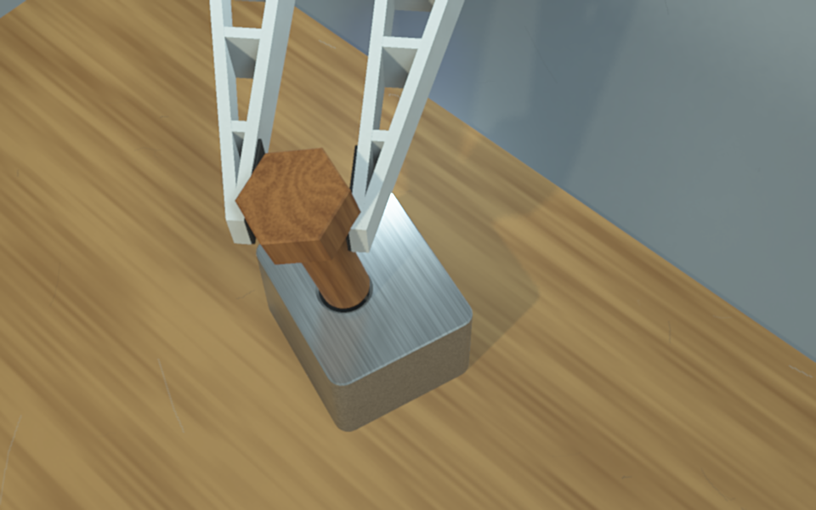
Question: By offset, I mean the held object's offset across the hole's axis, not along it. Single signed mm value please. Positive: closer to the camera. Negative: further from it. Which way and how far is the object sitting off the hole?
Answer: 1
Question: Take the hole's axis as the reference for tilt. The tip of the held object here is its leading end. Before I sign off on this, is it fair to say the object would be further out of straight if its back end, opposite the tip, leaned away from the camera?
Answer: No
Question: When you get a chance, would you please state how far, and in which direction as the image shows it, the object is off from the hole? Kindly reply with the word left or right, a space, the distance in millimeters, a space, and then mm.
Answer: right 1 mm
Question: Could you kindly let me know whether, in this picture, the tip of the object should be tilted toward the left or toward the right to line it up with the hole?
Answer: The tip should be tilted toward the left.
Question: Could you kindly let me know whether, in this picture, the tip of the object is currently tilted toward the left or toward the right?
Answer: The tip is tilted toward the right.
